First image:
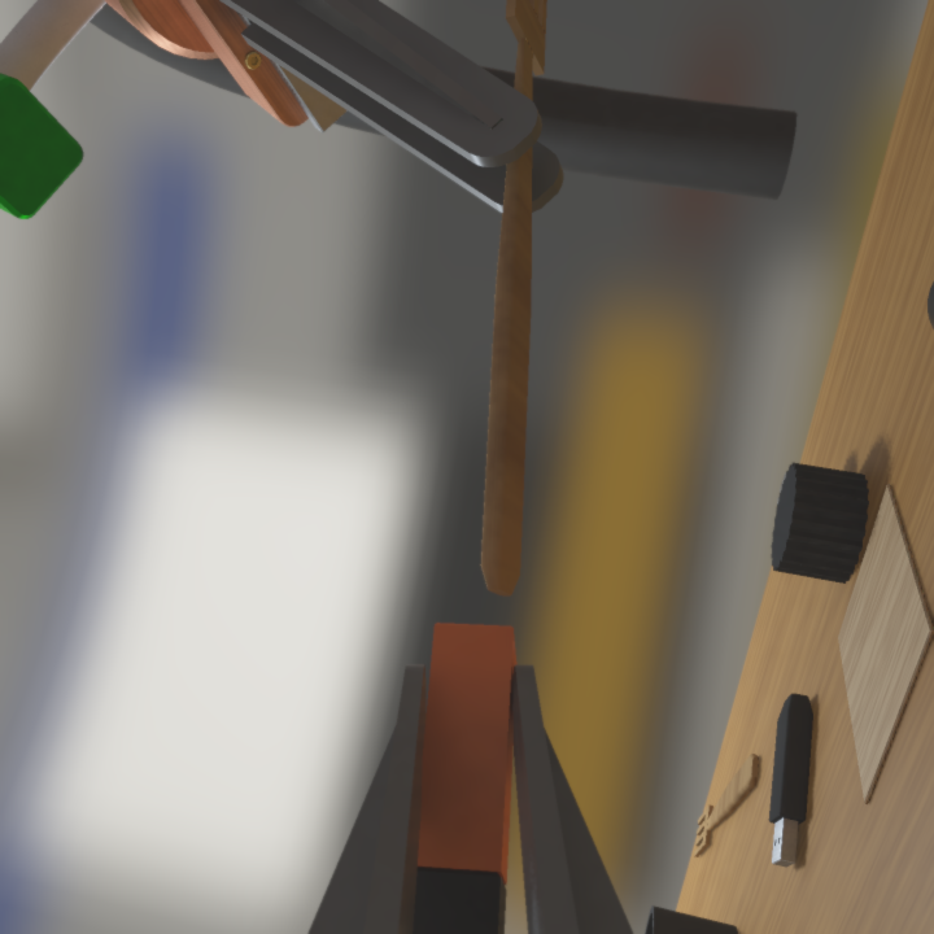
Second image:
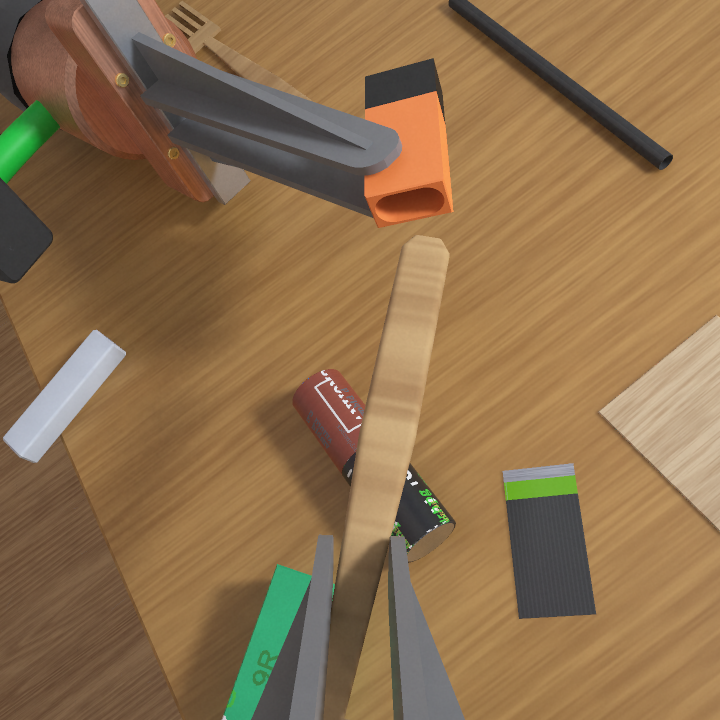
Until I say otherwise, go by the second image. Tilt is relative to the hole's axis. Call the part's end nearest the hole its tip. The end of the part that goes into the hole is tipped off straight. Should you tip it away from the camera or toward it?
away
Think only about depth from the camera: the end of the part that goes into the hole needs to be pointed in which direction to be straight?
Away from the camera
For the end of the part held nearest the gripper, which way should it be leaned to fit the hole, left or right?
right
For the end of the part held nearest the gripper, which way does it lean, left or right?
left
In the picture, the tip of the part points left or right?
right
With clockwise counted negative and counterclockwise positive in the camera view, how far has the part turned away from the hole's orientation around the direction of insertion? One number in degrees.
-17.8°
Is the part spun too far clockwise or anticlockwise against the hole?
clockwise
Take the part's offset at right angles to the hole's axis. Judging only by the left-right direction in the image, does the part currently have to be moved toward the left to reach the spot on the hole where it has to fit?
Yes
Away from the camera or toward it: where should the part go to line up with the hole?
Toward it
